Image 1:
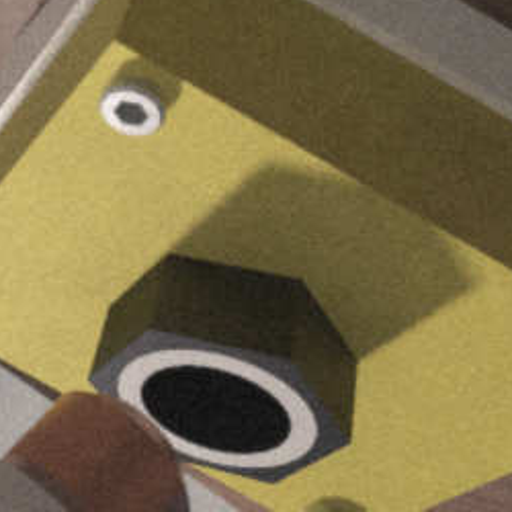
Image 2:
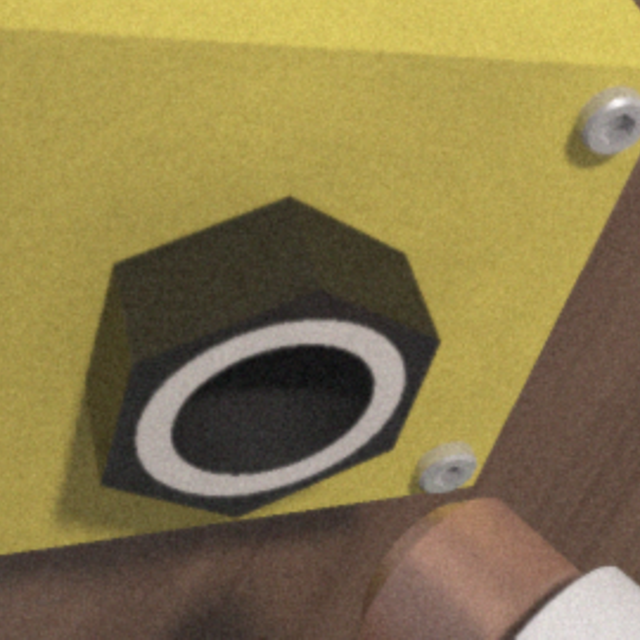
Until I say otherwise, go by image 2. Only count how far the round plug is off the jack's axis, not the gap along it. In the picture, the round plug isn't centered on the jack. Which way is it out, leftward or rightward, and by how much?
Rightward, 7.2 mm
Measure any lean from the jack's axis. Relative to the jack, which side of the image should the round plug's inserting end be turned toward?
Right
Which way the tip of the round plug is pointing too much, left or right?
It points too much to the left.
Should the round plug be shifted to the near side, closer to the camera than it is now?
Yes
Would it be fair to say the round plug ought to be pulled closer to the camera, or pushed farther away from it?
pulled
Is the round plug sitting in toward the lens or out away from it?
out
